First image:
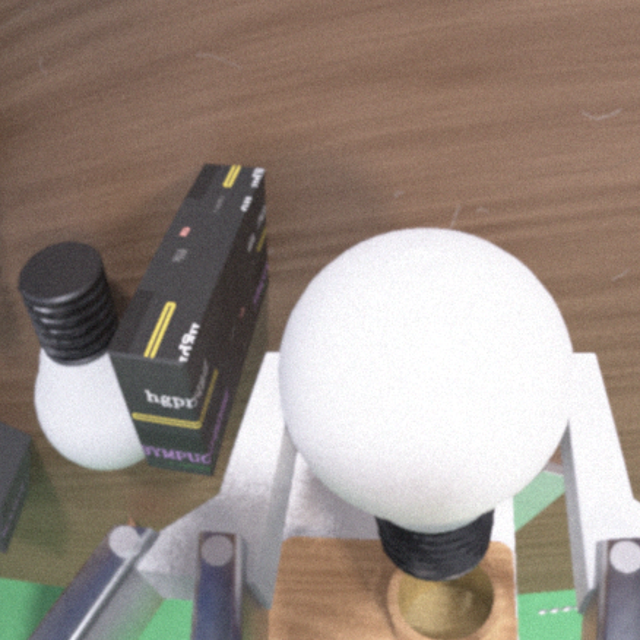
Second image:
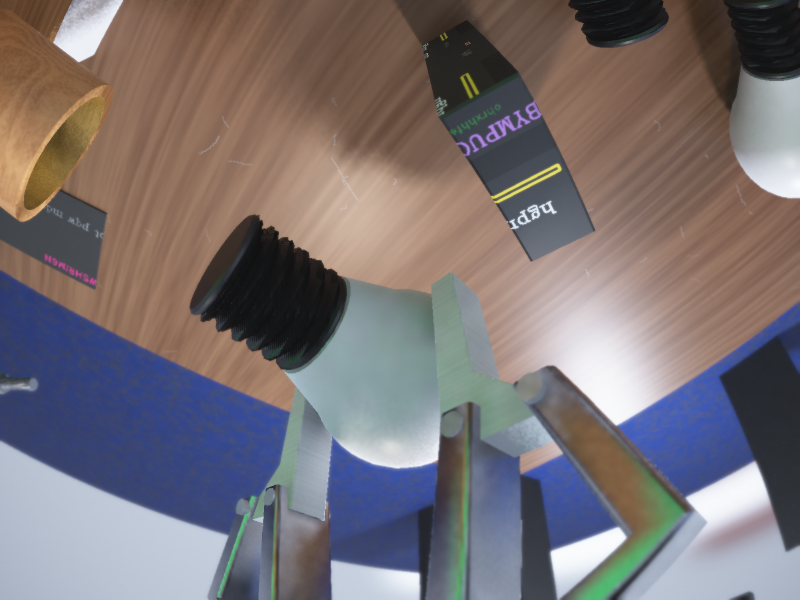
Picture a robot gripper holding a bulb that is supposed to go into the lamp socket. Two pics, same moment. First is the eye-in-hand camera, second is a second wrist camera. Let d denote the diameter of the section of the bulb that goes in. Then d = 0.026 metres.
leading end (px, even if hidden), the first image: (436, 533)
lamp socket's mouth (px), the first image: (445, 596)
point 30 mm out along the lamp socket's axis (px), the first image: (443, 552)
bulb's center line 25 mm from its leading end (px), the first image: (432, 476)
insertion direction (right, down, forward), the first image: [0.00, 0.72, 0.70]
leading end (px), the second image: (219, 261)
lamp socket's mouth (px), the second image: (64, 153)
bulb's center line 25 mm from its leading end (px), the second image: (309, 321)
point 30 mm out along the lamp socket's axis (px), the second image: (174, 232)
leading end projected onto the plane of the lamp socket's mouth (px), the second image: (64, 150)
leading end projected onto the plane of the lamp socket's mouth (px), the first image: (441, 598)
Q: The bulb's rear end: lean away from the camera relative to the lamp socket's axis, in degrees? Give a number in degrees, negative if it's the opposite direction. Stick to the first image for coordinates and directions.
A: 0
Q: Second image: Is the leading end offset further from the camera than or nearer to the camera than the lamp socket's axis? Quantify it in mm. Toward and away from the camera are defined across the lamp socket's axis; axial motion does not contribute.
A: 1 mm nearer
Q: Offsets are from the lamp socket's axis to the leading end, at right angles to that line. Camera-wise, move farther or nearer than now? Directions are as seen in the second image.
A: Farther
